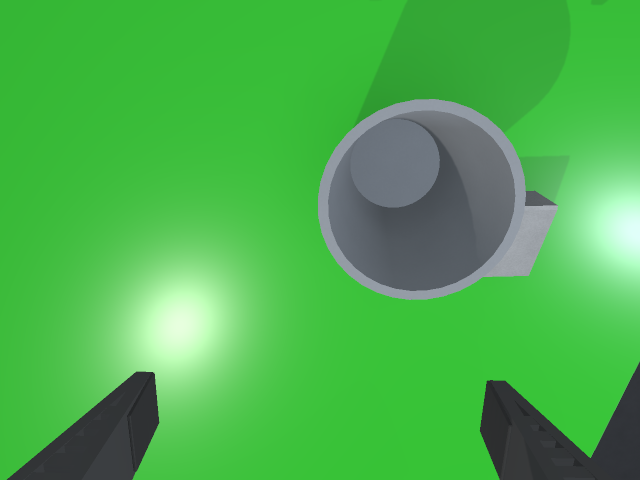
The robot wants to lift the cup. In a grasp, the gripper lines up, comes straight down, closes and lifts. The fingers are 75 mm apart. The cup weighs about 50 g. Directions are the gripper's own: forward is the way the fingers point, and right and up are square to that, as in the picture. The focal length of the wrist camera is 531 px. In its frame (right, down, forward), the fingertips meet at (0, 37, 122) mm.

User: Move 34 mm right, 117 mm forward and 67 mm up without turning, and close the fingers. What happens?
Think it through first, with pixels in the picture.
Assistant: Open fingertips: (318, 78) and (506, 82)
Their height above the table: 31 mm
Way in: clear.
The fingers overlap it by 47 mm from their tips.
They meet a corner or a slope.
That's too steep for friction to hold.
Answer: It slips out as the fingers close.

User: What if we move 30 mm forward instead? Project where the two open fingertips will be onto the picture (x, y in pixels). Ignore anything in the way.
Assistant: (189, 333) and (453, 339)

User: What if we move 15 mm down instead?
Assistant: (162, 451) and (475, 459)

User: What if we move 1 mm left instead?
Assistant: (154, 397) and (479, 405)

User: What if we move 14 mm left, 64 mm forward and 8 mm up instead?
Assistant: (170, 262) and (391, 267)
